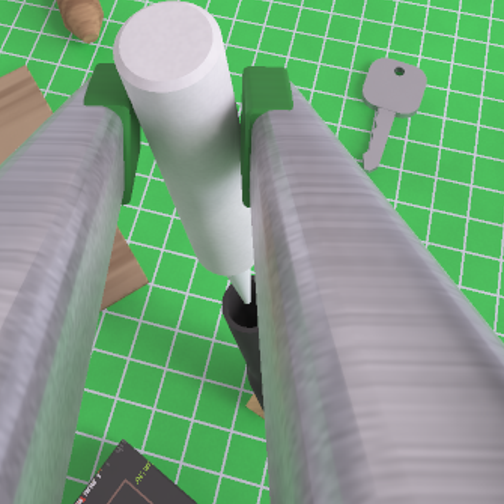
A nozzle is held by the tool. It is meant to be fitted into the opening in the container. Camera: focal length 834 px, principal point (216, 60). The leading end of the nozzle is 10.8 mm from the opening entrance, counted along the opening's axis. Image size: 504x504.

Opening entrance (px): (251, 303)
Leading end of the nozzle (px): (247, 300)
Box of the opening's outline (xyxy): [226, 280, 275, 327]
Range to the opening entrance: 21.3 cm
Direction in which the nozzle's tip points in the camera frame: [0.13, 0.54, 0.83]
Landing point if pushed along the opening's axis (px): (254, 318)
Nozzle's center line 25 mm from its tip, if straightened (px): (228, 253)
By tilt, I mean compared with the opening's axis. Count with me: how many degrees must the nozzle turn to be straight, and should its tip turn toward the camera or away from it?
6 degrees, toward the camera.
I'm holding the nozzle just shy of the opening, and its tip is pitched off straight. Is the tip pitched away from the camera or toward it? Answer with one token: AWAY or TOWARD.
AWAY
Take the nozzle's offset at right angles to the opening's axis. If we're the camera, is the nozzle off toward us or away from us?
toward us
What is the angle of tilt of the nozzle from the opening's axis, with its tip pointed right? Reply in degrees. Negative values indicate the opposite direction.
-1
